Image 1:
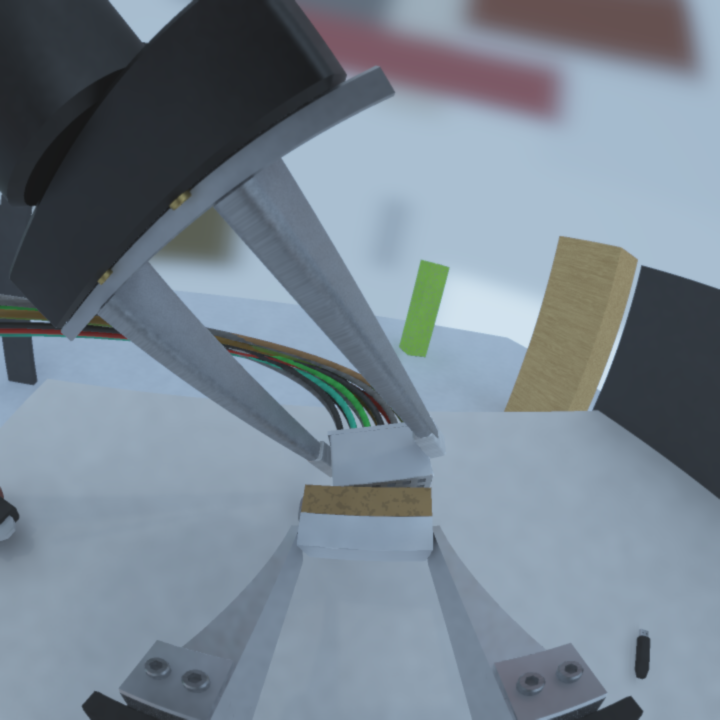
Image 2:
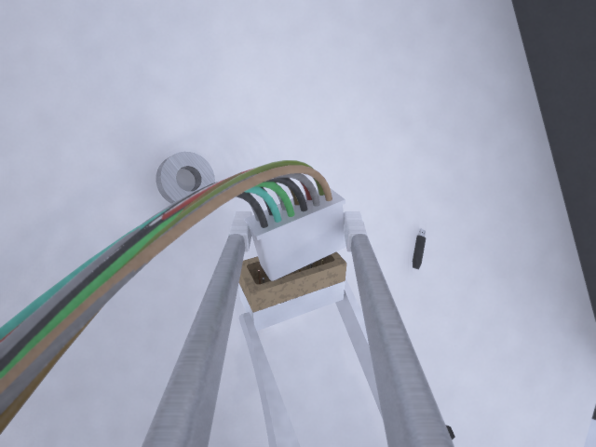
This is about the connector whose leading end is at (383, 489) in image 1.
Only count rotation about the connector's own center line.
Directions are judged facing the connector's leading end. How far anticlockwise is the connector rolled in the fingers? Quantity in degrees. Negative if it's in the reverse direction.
-26
